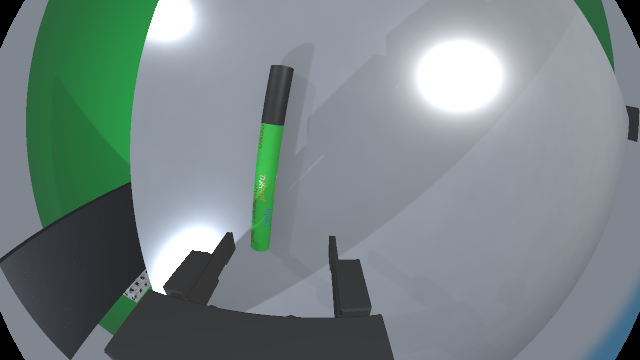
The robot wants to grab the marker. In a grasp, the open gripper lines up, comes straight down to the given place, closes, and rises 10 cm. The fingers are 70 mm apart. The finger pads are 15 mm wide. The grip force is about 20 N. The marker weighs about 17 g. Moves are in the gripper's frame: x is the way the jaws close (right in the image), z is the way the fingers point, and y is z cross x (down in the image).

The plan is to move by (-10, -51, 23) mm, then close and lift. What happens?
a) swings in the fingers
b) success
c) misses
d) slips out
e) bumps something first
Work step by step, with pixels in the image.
Open fingertips: (224, 166) and (315, 166)
Their height above the table: 5 mm
Way in: clear.
The fingers overlap it by 11 mm from their tips.
Width at the pads: 18 mm
Once gripped, the pads press on it head-on.
Weight: about 17 g
Center of mass: (267, 165), 1 mm horizontally from the middle of where it's gripped
The pads can hold that.
Answer: b
